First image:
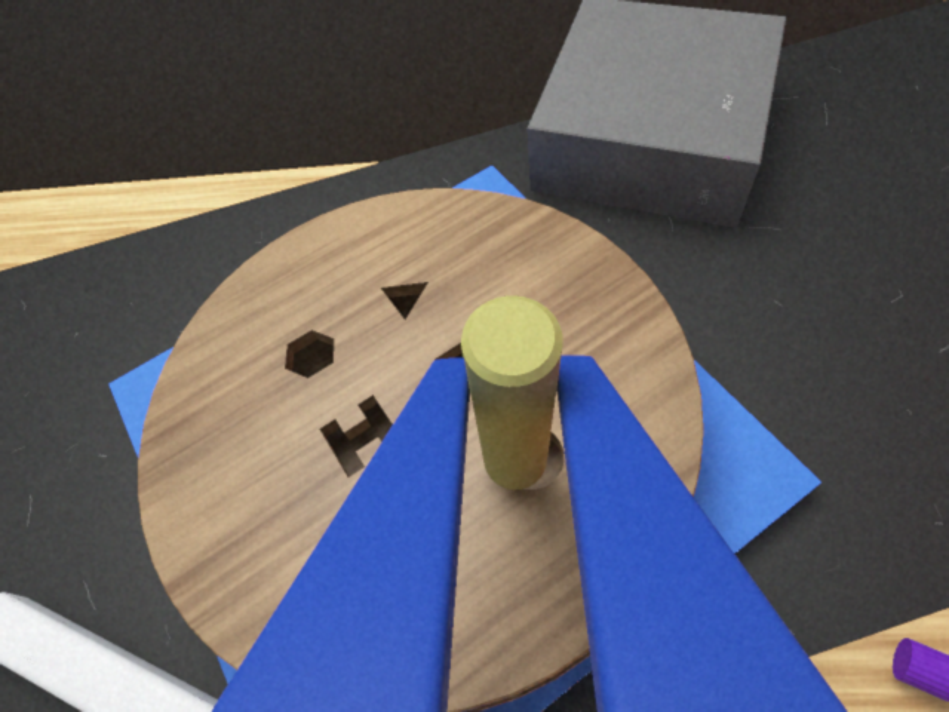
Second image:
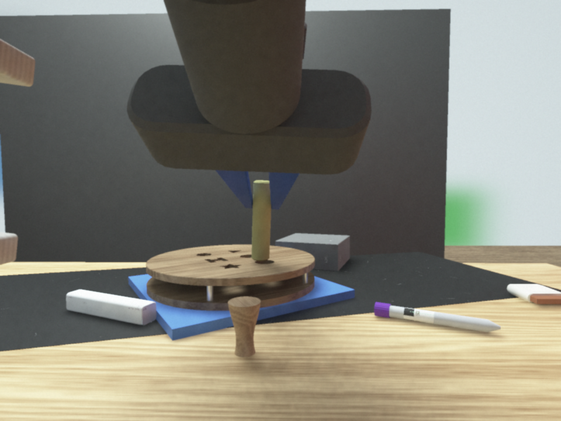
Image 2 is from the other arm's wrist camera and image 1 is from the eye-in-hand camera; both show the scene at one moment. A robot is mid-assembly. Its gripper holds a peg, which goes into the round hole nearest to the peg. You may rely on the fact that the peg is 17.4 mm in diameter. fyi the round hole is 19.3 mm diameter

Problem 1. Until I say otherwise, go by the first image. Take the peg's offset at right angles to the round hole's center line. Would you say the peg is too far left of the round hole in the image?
Yes
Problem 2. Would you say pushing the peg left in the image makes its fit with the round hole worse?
Yes
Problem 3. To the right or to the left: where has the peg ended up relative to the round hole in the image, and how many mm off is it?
To the left, 4.2 mm
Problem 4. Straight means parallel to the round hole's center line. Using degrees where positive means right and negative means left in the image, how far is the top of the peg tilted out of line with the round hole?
2°
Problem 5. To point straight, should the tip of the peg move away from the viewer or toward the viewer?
toward
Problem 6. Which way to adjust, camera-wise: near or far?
Far.
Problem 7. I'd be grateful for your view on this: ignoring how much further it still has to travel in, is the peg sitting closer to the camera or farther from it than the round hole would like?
closer
